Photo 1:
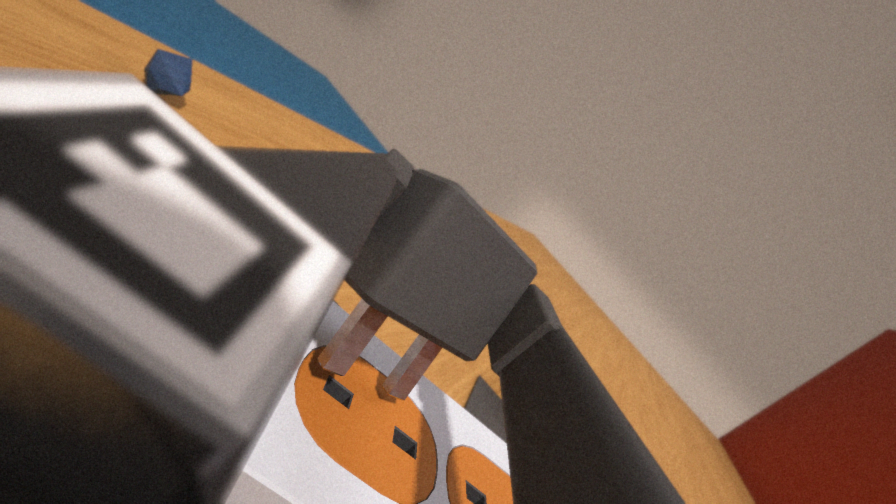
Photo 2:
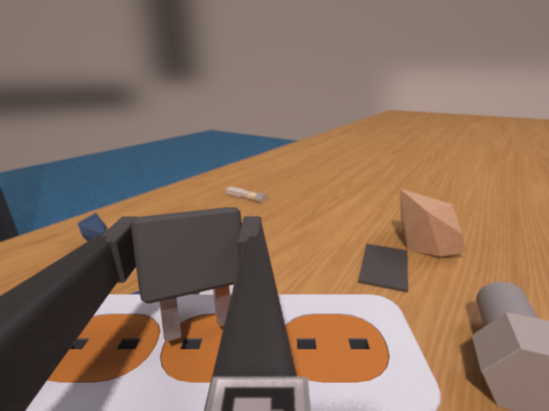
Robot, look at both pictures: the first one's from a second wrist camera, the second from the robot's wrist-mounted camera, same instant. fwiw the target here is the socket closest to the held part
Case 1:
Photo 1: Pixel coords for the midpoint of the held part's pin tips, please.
(362, 382)

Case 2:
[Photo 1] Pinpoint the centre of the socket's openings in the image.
(372, 417)

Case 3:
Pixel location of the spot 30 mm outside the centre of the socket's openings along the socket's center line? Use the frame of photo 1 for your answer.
(458, 344)

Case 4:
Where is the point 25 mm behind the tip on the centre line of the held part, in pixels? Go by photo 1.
(422, 300)

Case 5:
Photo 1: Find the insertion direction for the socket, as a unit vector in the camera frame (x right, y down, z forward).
[-0.70, 0.67, 0.25]

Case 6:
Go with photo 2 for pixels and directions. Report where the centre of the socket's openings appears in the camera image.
(217, 343)

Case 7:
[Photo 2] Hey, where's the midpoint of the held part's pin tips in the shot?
(199, 331)

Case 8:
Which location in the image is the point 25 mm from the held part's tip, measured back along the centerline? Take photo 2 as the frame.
(193, 272)

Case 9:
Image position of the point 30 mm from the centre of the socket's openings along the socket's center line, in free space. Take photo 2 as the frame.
(211, 285)

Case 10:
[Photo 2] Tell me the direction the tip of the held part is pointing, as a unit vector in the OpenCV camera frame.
[0.10, 0.99, 0.06]

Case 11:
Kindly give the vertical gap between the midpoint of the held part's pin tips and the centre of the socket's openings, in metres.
0.004

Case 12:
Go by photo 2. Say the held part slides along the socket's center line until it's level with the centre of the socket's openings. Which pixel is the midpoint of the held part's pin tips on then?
(200, 338)

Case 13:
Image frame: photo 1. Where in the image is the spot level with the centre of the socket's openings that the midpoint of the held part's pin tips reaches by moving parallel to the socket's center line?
(351, 392)

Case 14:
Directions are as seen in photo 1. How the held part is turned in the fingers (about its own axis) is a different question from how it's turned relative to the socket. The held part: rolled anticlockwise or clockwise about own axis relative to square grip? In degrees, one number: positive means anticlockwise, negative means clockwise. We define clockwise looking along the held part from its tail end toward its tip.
27

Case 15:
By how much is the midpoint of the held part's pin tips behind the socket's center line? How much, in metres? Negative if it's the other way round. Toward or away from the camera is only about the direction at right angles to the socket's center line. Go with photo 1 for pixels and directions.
0.000

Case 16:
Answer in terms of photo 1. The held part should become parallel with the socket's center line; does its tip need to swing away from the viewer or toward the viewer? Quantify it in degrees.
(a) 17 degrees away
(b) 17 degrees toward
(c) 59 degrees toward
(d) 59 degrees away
a

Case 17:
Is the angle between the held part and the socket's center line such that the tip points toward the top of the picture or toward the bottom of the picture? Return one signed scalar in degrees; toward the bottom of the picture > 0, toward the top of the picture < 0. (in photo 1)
13

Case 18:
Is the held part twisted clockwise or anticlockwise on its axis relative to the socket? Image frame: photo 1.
Anticlockwise

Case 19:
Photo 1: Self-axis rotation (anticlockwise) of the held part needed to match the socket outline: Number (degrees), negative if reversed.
-28
